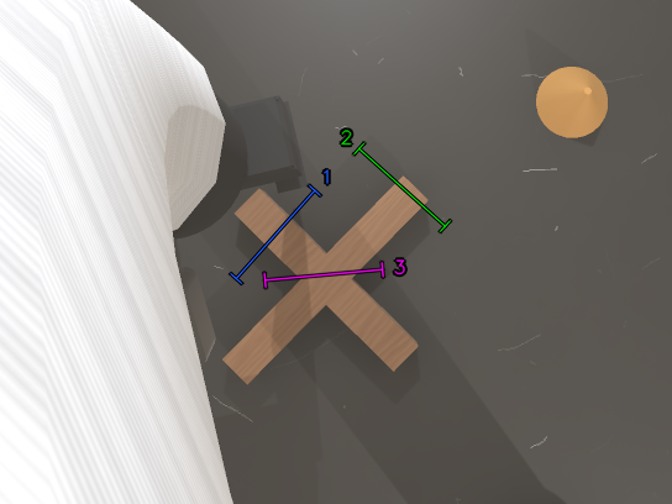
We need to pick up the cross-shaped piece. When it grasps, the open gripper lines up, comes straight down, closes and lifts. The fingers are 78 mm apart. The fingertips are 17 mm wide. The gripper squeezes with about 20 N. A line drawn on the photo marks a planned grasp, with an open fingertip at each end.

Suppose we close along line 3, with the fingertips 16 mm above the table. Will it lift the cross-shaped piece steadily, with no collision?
Yes
